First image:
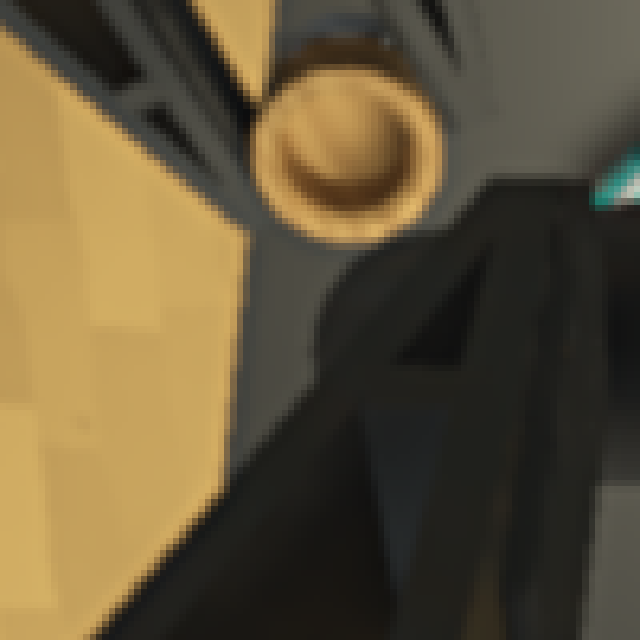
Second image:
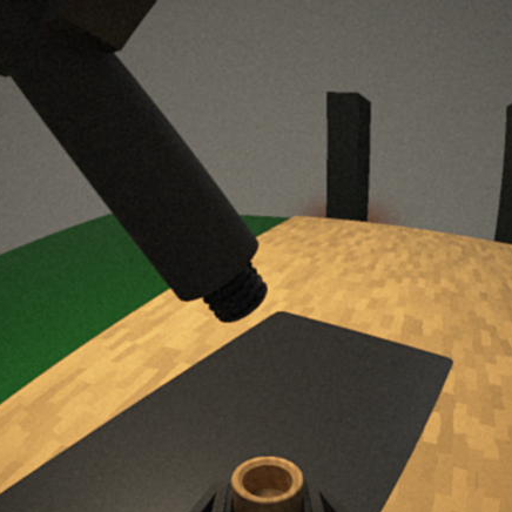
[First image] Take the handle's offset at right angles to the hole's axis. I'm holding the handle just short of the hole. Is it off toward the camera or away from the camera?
It's off toward the camera.

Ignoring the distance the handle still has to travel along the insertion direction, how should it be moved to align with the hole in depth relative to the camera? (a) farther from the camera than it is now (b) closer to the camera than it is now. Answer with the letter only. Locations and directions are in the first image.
a

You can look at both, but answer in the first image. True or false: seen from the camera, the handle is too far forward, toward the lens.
True

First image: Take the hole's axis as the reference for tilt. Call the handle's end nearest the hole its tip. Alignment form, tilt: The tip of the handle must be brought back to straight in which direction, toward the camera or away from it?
The tip must be brought back 29° toward the camera.

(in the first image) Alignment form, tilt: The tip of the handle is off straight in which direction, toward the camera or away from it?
The tip is off straight by 29° away from the camera.

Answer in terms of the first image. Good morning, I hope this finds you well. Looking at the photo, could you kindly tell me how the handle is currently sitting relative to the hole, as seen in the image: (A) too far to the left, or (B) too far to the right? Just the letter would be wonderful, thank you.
B

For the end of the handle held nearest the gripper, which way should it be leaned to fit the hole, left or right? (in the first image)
left
